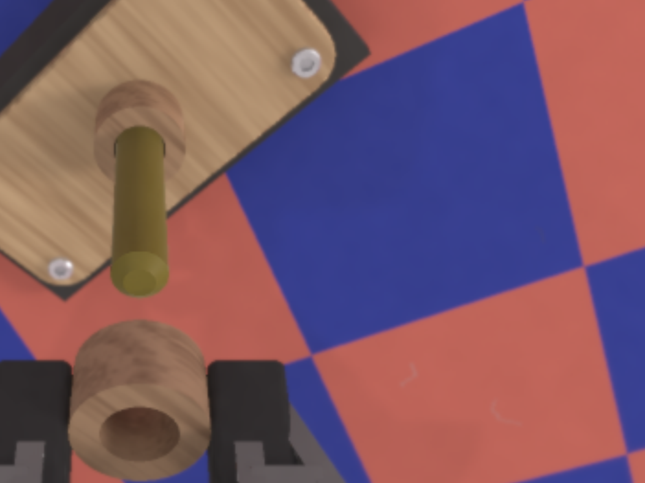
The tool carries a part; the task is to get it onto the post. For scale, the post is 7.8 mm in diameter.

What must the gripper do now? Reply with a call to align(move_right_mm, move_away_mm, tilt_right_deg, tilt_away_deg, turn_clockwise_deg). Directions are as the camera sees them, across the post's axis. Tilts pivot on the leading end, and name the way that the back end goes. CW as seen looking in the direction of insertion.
align(0.0, 0.0, 0, 0, 0)
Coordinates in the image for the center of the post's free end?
(139, 282)
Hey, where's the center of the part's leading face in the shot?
(139, 368)
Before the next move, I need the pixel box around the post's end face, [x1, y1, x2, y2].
[123, 269, 156, 295]
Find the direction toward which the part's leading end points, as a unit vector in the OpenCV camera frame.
[0.00, -0.64, 0.77]
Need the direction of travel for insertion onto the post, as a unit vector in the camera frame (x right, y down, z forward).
[0.00, -0.64, 0.77]
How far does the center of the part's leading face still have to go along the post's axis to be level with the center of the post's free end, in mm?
16.4 mm
